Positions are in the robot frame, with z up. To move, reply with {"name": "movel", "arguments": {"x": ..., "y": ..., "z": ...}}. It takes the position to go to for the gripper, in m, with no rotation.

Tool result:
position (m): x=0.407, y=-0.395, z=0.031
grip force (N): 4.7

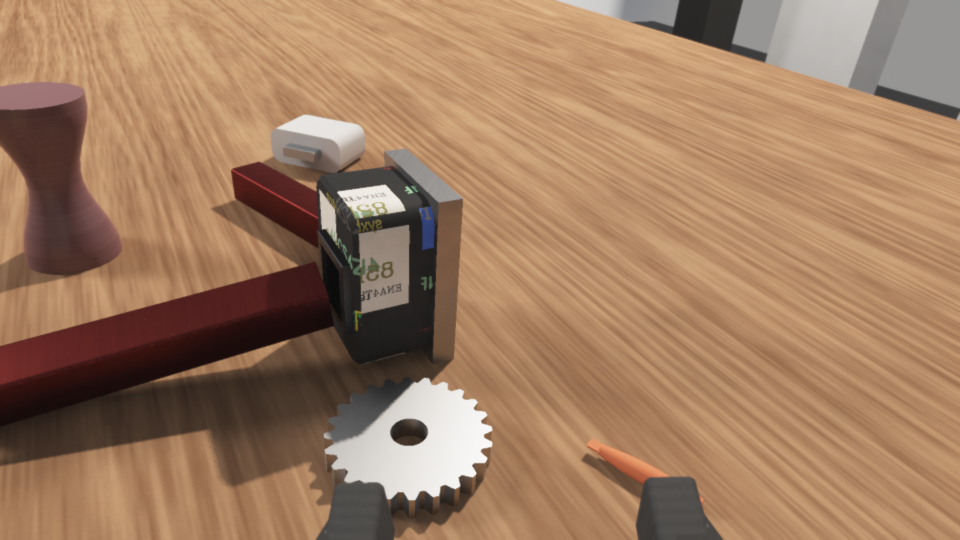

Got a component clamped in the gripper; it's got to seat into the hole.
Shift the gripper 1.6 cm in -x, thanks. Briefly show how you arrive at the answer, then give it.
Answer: Now at x=0.407, y=-0.395, z=0.031
Move by x=-0.016, y=0.000, z=0.000
x: 0.407 - 0.016 = 0.391
y: -0.395 + 0.000 = -0.395
z: 0.031 + 0.000 = 0.031
Answer: {"name": "movel", "arguments": {"x": 0.391, "y": -0.395, "z": 0.031}}
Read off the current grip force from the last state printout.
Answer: 4.7 N
